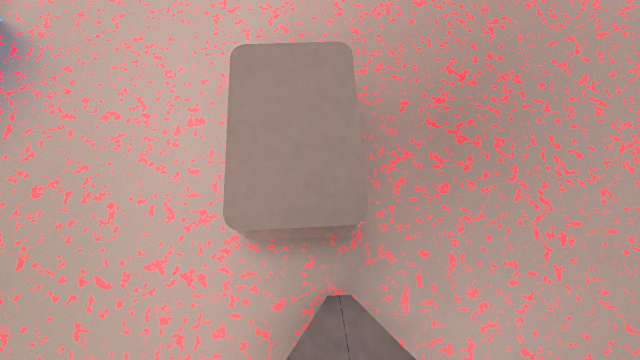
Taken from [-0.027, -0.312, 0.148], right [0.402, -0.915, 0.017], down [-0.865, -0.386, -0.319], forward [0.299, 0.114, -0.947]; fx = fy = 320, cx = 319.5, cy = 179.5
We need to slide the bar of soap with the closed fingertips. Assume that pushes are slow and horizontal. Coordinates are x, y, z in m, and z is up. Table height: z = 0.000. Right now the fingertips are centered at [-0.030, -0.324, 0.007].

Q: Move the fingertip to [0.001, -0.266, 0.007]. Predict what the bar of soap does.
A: It slides, and turns clockwise by about 20° (seen from above).

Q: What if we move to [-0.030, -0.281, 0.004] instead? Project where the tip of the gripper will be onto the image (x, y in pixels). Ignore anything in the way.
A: [247, 262]

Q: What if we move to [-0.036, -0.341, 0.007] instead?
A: [372, 340]

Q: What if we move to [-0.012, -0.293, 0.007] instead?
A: [289, 235]
